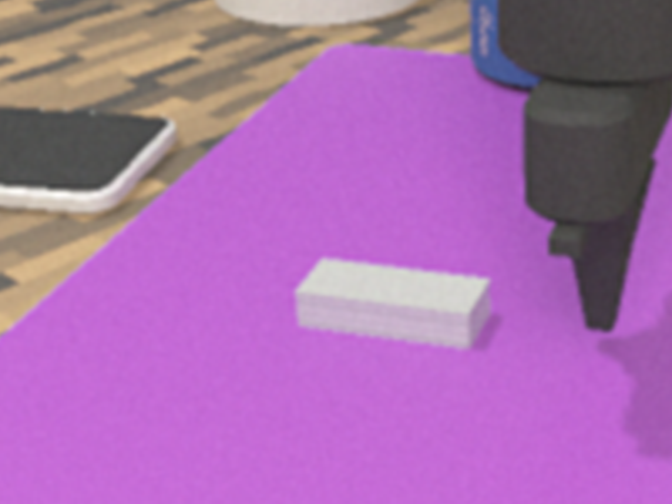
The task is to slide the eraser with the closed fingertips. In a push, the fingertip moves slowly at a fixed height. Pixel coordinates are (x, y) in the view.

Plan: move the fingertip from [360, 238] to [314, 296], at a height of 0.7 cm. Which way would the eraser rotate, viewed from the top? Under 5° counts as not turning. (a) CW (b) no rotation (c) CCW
c
